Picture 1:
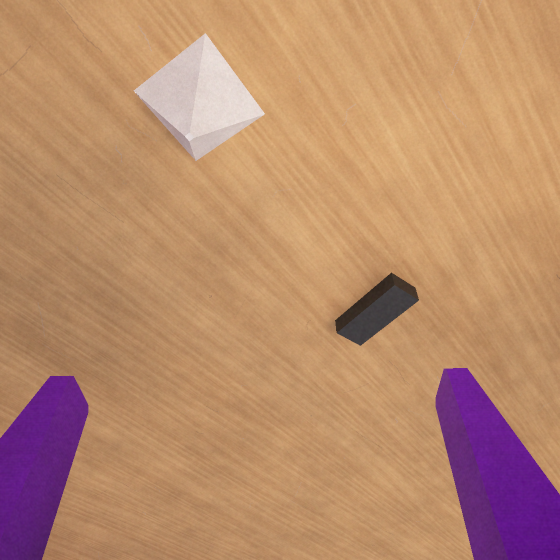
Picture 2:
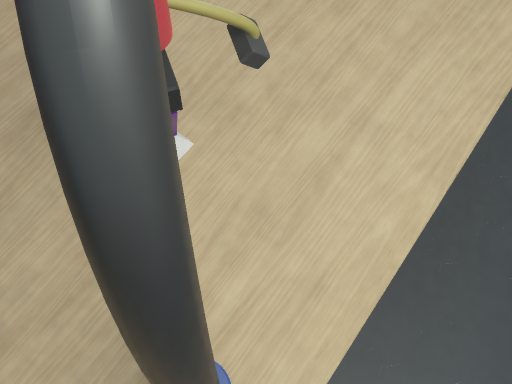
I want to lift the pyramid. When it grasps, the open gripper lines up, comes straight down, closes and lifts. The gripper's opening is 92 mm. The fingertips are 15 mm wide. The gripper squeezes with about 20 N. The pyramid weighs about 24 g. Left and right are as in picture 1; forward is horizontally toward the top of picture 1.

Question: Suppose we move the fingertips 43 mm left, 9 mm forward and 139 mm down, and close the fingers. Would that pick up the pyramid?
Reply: No
